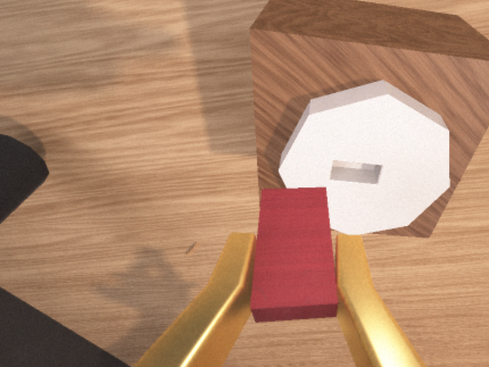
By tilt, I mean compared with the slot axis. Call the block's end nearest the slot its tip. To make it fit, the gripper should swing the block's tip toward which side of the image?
Right

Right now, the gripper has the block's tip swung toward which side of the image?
Left

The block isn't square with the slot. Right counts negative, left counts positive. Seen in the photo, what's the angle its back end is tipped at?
-4°

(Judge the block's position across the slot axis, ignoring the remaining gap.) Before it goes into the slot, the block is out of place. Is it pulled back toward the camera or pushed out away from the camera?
Pulled back

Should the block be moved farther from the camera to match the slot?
Yes

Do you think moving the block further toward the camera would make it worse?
Yes

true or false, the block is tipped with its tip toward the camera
true

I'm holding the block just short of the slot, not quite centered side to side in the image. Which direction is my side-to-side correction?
Rightward.

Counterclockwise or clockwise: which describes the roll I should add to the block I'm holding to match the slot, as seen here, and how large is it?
Clockwise, 5°.

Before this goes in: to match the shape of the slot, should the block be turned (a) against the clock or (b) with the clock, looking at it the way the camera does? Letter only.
b

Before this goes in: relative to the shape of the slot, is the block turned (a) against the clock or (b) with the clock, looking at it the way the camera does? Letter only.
a
